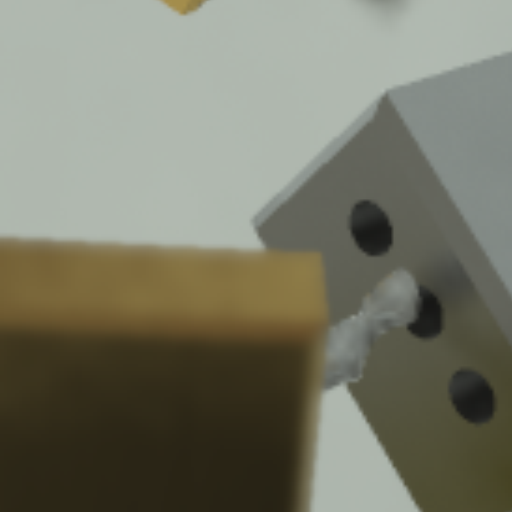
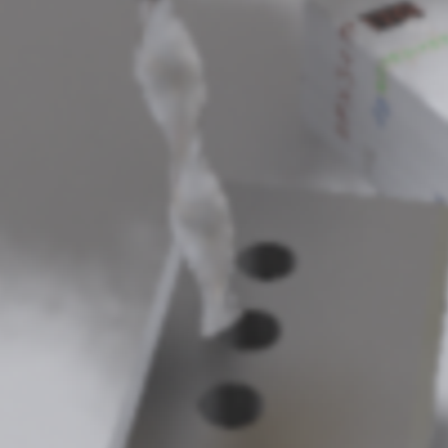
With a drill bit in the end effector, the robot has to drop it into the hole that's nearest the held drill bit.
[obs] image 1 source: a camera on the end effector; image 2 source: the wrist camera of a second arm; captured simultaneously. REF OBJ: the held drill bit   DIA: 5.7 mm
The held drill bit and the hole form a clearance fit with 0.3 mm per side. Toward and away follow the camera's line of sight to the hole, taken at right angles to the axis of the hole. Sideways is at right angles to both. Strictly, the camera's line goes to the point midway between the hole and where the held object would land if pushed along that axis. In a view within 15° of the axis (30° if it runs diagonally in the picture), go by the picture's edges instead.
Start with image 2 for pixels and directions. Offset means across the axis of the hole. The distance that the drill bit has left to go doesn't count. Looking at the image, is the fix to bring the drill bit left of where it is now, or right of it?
The fix is to bring it right.
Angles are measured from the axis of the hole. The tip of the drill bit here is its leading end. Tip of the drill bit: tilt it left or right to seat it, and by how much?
Left by 10°
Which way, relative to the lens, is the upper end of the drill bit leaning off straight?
Away from the lens
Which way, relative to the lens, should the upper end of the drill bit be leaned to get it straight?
Toward the lens
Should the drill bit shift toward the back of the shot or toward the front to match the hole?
Toward the back
